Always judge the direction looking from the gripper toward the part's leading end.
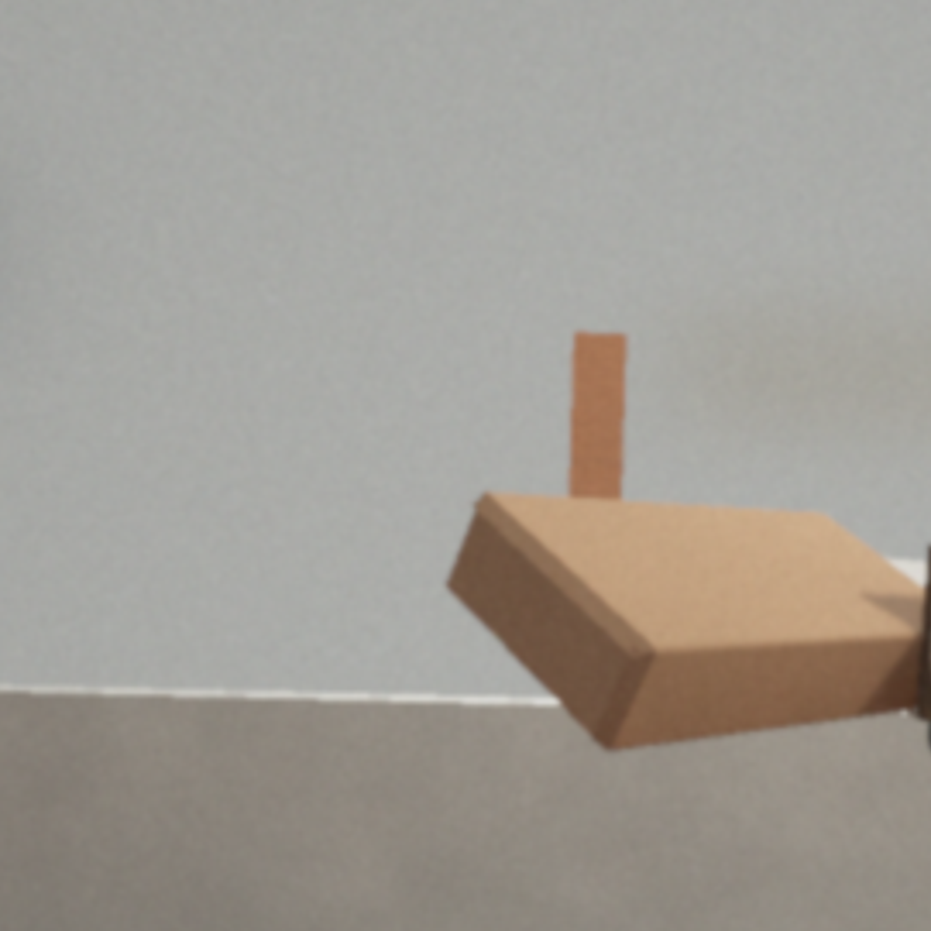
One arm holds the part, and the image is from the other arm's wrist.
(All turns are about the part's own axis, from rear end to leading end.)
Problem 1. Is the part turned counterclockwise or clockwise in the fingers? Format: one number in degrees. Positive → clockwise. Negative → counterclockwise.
-30
